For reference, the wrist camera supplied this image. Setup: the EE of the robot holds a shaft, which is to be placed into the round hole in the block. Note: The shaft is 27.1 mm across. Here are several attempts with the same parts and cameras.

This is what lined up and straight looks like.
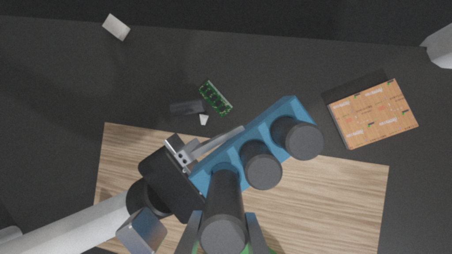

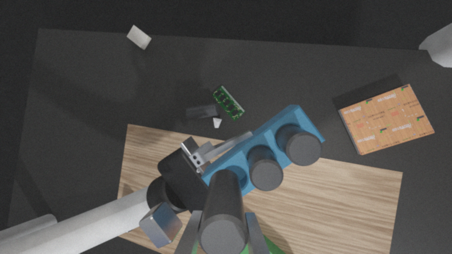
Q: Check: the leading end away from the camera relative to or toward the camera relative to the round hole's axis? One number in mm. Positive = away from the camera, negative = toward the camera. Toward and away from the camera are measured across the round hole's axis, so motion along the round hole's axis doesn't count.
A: -8.0
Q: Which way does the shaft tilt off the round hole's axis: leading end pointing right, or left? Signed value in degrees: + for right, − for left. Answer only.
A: -5

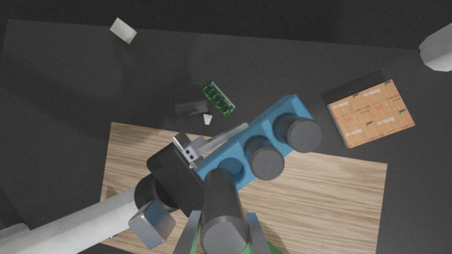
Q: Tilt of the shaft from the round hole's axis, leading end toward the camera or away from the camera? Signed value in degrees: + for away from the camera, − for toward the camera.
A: -2
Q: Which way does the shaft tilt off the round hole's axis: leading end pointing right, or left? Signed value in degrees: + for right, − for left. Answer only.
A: -6

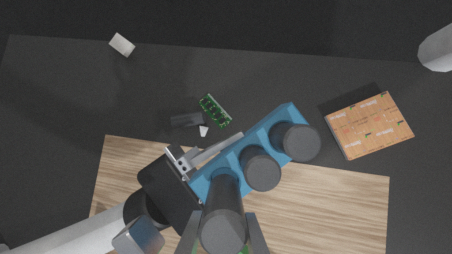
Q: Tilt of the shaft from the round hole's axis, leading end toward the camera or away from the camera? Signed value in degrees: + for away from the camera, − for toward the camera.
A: 1
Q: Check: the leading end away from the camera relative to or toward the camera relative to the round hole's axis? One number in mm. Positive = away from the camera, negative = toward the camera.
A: 0.6
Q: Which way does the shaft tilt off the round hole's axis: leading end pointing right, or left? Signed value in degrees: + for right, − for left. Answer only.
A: 0

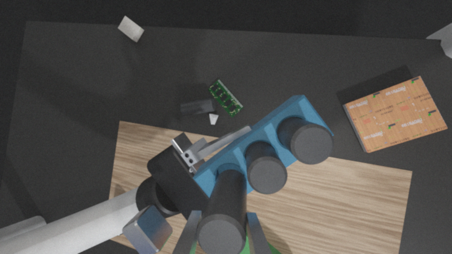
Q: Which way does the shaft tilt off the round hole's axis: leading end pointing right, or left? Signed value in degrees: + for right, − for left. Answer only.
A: 2

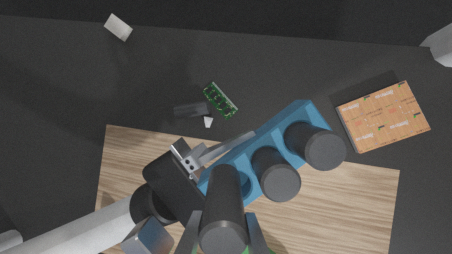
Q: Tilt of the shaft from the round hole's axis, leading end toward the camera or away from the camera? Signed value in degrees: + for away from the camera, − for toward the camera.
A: -7
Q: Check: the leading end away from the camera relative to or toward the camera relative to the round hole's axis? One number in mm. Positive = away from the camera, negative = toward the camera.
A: -10.2
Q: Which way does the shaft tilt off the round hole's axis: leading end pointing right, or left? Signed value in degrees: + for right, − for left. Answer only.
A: 0

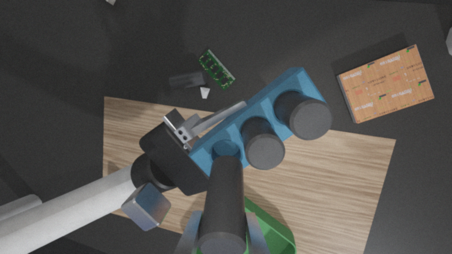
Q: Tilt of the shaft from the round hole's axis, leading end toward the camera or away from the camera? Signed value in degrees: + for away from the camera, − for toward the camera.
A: -12
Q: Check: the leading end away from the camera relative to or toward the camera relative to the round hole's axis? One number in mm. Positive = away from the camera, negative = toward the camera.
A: 3.3
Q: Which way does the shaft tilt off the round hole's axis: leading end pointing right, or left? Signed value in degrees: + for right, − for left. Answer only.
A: 1

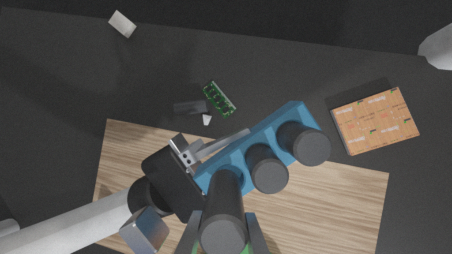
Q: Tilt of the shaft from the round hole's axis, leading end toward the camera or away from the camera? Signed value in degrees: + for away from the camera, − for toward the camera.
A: 0
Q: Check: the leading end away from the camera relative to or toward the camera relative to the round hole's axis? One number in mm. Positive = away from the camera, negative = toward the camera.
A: -2.5
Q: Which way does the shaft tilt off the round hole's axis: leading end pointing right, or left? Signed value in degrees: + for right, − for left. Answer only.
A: 0
